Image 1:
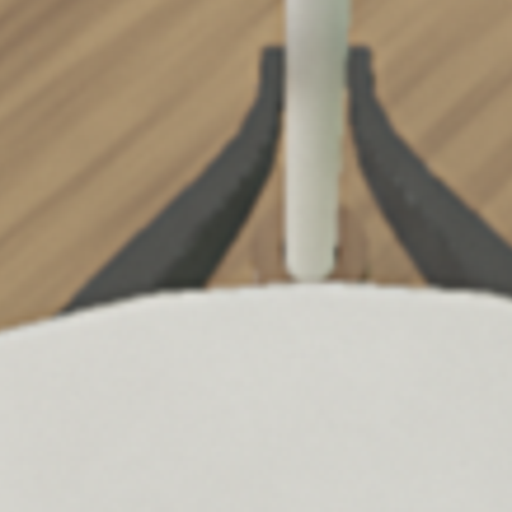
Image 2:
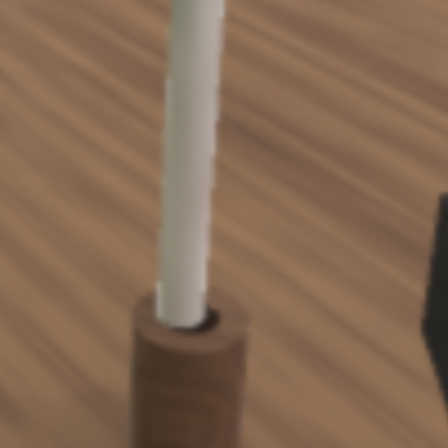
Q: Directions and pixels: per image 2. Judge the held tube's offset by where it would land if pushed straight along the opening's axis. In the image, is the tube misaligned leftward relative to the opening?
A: Yes
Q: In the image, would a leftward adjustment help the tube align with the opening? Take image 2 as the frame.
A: No
